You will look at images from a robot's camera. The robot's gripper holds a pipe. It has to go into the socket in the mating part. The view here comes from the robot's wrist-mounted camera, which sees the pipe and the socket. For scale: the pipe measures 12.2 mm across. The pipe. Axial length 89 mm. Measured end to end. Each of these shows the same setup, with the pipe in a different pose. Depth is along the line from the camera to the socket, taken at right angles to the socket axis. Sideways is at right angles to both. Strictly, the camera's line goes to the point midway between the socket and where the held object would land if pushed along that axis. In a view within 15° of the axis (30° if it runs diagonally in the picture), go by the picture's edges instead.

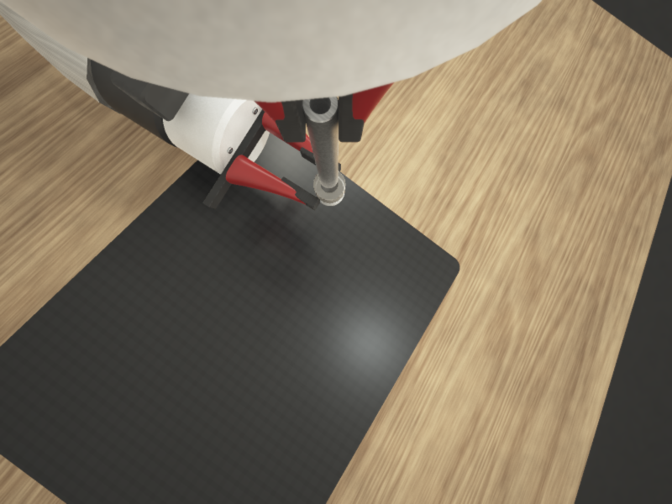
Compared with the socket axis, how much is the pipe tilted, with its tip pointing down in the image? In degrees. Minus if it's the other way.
0.0

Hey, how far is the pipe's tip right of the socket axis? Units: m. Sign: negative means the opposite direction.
0.0000
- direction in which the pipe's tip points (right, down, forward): [0.00, 0.00, 1.00]

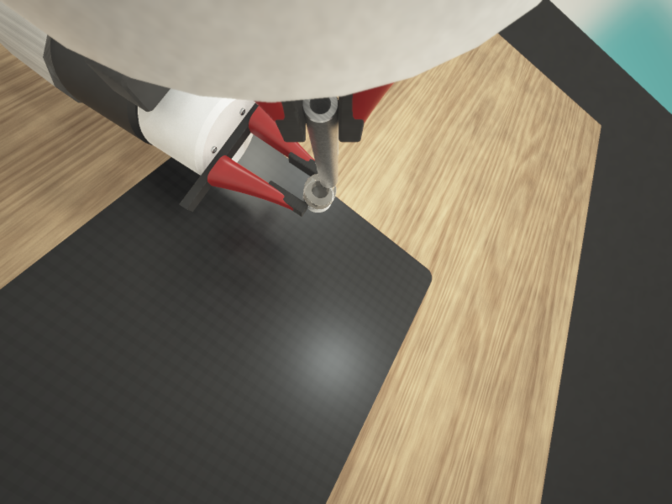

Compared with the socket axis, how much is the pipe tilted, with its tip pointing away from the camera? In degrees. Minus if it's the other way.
6.7

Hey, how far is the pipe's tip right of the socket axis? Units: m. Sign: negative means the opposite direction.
0.0030
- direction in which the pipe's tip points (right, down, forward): [0.00, 0.00, 1.00]

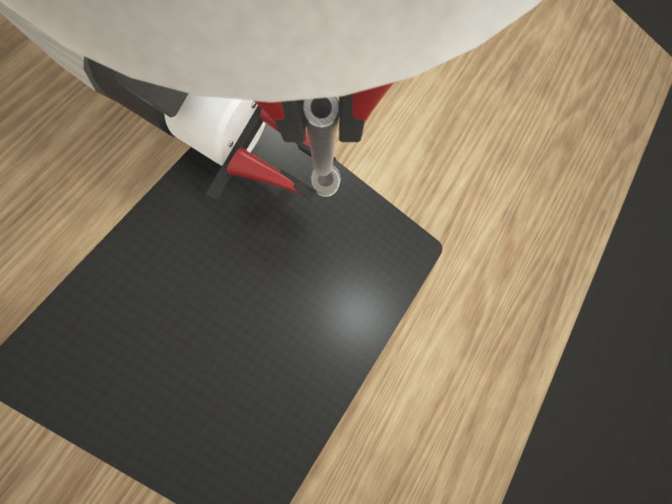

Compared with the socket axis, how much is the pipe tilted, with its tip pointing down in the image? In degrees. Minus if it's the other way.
0.0

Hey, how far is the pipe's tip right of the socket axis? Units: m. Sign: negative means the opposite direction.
-0.0017
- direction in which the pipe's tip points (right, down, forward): [-0.04, -0.10, 0.99]

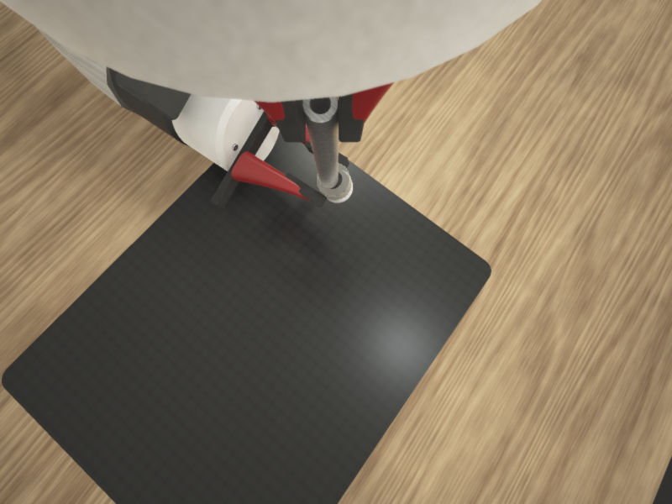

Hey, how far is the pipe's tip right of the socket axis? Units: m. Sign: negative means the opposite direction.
-0.0021
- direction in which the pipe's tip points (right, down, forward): [0.00, 0.00, 1.00]
